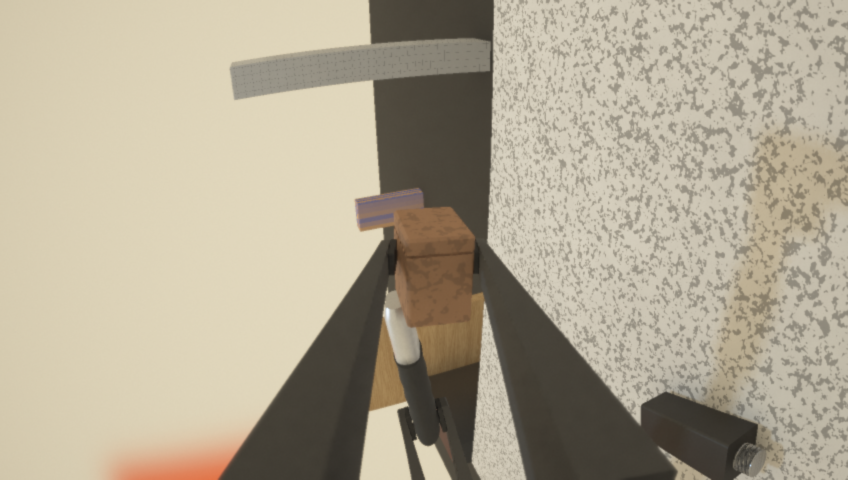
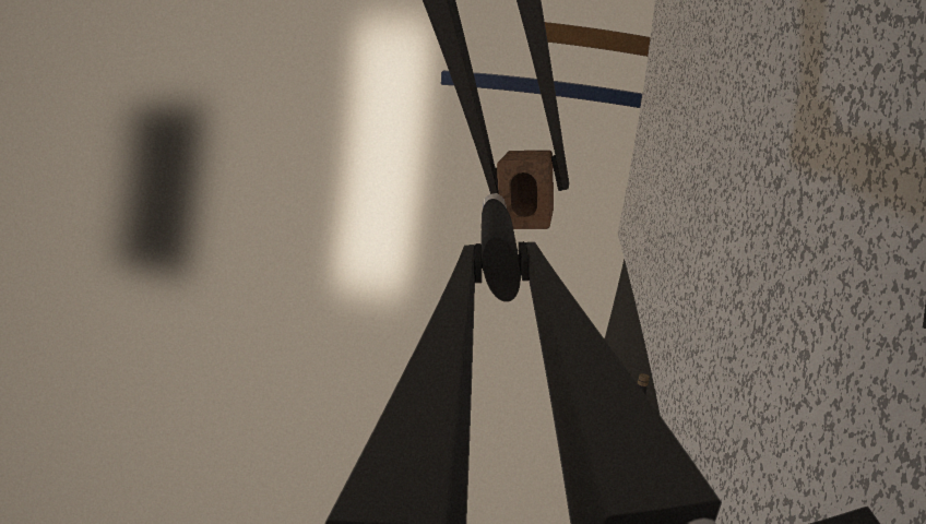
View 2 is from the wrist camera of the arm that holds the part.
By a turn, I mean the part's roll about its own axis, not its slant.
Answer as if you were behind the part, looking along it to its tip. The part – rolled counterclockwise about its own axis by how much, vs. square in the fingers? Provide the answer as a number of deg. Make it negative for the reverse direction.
10
